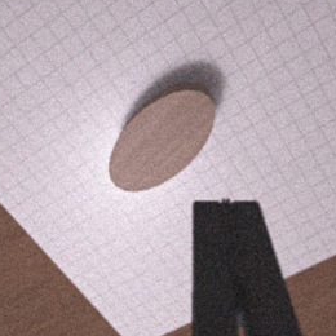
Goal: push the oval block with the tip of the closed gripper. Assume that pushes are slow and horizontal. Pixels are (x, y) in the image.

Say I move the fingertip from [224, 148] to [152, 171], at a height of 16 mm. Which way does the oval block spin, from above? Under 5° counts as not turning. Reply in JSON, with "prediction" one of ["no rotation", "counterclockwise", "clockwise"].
{"prediction": "clockwise"}
